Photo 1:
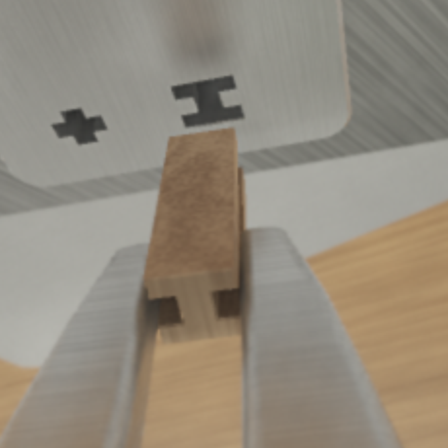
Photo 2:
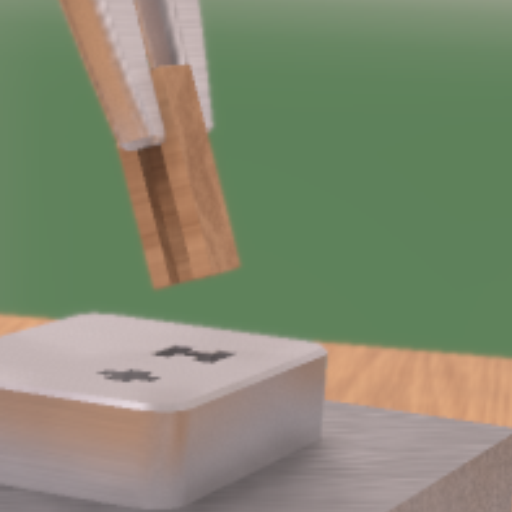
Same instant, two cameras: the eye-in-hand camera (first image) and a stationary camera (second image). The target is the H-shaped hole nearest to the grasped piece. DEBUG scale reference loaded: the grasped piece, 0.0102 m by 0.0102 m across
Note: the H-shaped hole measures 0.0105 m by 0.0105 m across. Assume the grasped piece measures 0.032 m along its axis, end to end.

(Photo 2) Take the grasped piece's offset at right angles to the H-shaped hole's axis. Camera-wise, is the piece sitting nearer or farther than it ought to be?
nearer

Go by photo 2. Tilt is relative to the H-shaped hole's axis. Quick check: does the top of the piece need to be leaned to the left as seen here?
No.

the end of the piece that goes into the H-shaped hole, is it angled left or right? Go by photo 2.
right

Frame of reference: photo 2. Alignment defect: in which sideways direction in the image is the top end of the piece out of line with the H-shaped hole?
Left

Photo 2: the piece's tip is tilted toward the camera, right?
yes

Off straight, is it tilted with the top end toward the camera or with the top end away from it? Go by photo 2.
Top away
